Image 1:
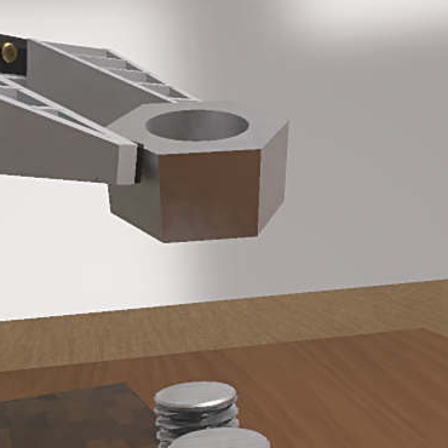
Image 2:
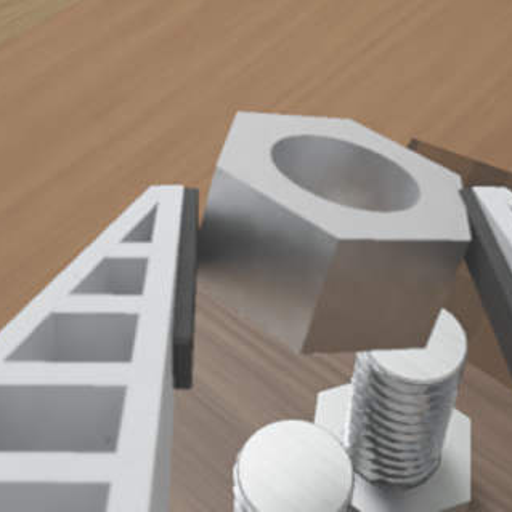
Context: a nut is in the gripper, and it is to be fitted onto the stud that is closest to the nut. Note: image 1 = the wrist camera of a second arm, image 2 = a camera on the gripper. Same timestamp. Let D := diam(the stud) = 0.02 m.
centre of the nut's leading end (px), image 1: (198,208)
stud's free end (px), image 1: (194,392)
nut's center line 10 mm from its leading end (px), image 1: (197,160)
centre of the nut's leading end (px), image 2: (309,277)
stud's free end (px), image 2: (295,470)
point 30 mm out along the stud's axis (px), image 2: (306,360)
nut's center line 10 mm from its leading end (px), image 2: (330,216)
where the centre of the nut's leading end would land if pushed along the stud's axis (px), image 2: (294,440)
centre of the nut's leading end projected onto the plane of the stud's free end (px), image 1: (212,395)

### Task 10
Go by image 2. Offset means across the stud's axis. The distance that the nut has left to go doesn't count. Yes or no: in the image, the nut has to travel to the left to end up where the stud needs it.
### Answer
No

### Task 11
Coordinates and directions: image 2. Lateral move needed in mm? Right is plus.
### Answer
0.7 mm

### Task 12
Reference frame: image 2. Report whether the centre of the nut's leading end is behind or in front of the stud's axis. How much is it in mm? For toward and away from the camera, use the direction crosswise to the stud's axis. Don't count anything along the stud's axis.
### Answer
behind, 5.4 mm

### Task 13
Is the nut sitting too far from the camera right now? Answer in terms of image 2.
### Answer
Yes

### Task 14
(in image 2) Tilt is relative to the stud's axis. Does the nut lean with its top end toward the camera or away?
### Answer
away

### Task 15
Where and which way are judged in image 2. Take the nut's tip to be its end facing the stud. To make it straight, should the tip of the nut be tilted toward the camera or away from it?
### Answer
The tip should be tilted 19° away from the camera.

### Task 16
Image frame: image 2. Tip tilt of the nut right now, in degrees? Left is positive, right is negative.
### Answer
+11°

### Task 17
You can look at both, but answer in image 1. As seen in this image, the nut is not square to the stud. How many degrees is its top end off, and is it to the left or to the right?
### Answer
3 degrees, to the right

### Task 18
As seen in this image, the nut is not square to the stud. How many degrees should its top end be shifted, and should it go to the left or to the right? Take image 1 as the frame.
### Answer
3 degrees, to the left
